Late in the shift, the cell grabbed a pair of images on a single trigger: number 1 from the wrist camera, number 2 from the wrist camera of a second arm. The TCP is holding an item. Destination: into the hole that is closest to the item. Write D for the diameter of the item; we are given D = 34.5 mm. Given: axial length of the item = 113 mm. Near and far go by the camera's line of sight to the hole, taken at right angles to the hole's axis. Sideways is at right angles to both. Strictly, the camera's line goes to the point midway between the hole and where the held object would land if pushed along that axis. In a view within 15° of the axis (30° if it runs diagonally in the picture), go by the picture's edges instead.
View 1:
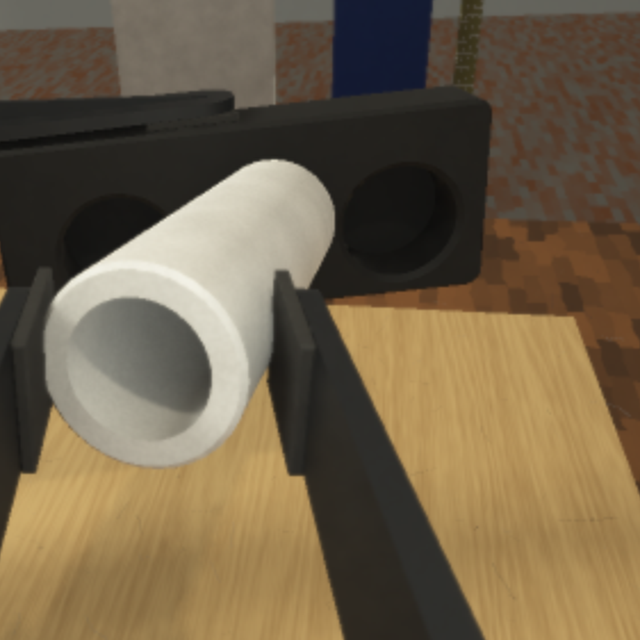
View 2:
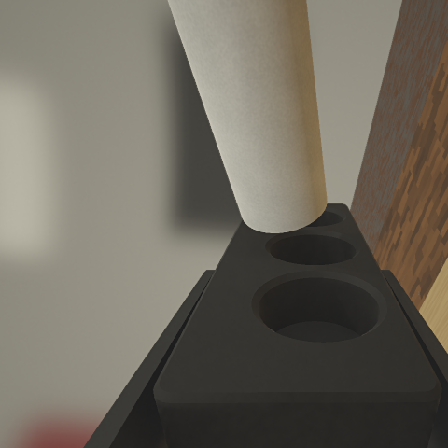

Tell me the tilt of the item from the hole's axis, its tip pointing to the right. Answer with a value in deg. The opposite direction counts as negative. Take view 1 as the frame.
15
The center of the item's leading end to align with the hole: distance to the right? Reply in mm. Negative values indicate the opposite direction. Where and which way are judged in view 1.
-5.7
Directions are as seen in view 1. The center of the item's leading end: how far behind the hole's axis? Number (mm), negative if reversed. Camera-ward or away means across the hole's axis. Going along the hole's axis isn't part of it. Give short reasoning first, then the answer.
View 1: tip at (273, 220), hole at (260, 239)
View 2: tip at (283, 204), hole at (312, 245)
Let g be the gap along the axis, d the offset away from view 1's camera, and s the offset to the right in view 1
s ≈ 5.7 mm
In view 1 it looks -3.3 mm out along the axis: 0.39 g + 0.92 d - 0.03 s = -3.3
In view 2 it looks 15.7 mm out along the axis: 0.93 g + 0.15 d + 0.34 s = 15.7
Solving: g = 16.5 mm, d = -10.4 mm
Answer: -10.4
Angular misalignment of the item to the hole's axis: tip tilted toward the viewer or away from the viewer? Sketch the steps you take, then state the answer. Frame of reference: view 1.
Tip at (273, 220)
50 mm back along its center line: (232, 265)
If it were straight, that would be at (311, 294)
The difference has a component of 52.8 px toward the viewer
At about 3.99 px/mm, that's 52.8 / 3.99 = 13.2 mm
Its back end leans asin(13.2 / 50) = 15° that way, so its tip points away from the viewer
Answer: away
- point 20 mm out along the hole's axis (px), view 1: (271, 264)
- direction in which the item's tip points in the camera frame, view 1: [0.32, -0.28, 0.91]
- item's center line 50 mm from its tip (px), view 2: (252, 61)
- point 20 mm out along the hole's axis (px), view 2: (313, 197)
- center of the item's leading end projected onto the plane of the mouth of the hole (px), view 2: (284, 243)
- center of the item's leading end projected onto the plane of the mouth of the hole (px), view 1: (263, 202)
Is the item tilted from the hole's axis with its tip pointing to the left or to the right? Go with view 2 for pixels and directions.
right
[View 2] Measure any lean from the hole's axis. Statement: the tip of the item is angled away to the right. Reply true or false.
true
